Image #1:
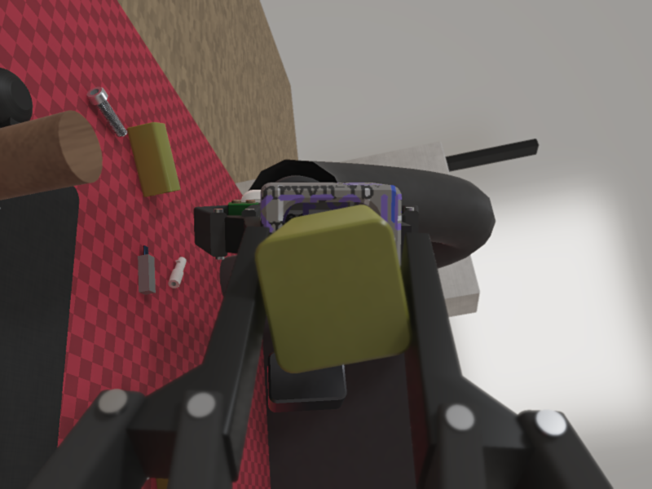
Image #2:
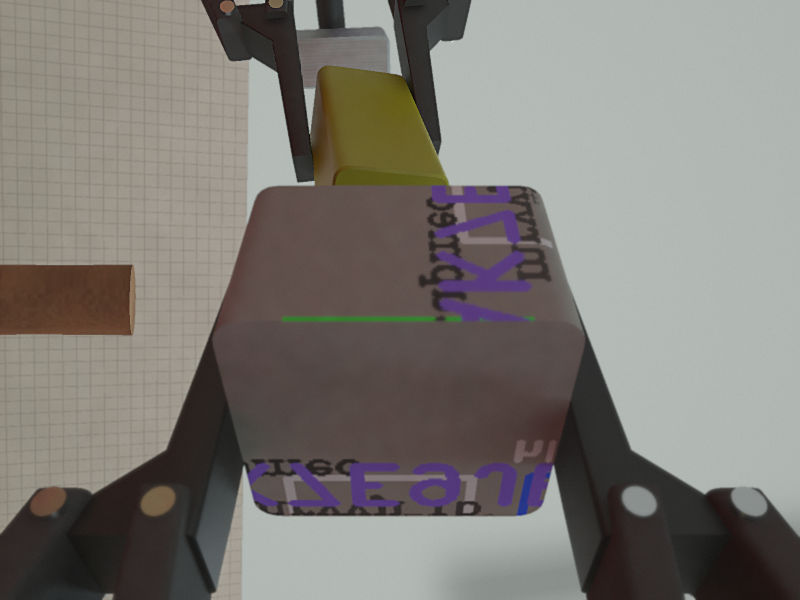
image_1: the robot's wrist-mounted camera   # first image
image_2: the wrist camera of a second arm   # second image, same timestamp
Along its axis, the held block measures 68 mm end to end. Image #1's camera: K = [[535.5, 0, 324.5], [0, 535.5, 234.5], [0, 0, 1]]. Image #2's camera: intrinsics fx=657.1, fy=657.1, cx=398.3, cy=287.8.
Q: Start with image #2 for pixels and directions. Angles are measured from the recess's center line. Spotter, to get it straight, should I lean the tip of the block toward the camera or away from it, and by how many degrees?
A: Away from the camera, 2°

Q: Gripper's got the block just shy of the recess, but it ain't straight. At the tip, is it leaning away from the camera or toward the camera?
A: Toward

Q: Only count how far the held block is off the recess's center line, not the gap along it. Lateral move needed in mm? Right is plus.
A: 2 mm

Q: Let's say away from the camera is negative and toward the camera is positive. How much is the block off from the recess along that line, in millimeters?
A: -3 mm

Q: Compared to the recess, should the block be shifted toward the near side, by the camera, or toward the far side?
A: Toward the near side, 3 mm.

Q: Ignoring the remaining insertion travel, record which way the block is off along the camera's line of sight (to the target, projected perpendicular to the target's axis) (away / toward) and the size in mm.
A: Away, 3 mm

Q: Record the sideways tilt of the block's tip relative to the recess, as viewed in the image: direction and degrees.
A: Right, 9°

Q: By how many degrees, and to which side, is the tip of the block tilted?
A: 9° to the right

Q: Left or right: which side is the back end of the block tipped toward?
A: Left
